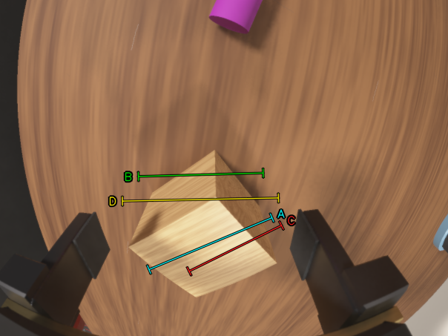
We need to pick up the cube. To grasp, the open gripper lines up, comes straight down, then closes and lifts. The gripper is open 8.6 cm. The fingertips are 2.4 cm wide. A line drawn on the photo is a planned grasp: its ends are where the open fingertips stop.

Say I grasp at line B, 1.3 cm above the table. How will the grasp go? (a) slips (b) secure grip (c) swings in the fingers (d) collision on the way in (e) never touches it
a
